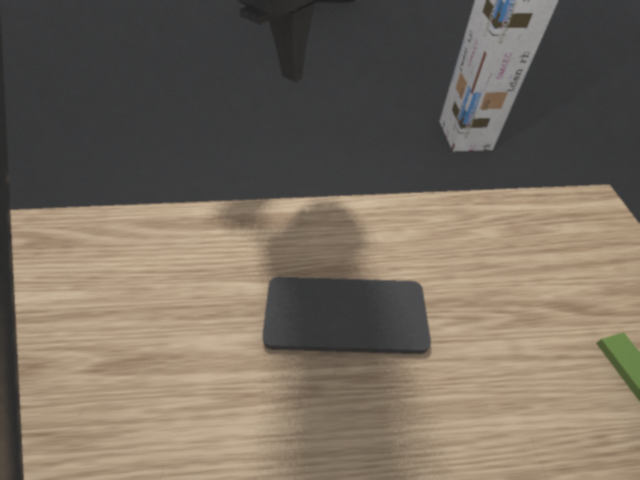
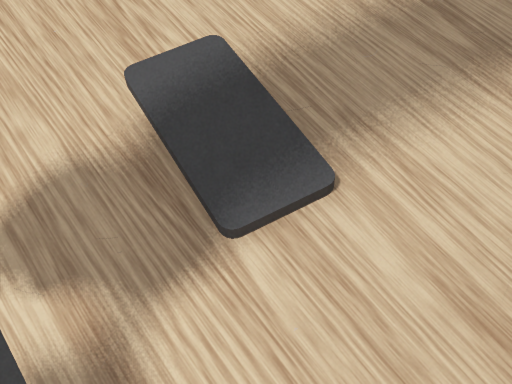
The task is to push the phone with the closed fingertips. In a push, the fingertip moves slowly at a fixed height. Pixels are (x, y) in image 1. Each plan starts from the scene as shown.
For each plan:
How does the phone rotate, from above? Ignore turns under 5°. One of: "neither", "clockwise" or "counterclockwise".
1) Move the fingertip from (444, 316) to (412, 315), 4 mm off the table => neither
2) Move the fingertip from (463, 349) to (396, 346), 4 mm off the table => clockwise
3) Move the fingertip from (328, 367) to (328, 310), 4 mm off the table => clockwise
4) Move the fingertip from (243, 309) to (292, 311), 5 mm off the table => neither
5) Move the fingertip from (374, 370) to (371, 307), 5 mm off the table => counterclockwise
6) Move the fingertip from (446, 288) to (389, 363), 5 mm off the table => clockwise
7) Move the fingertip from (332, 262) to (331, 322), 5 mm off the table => counterclockwise
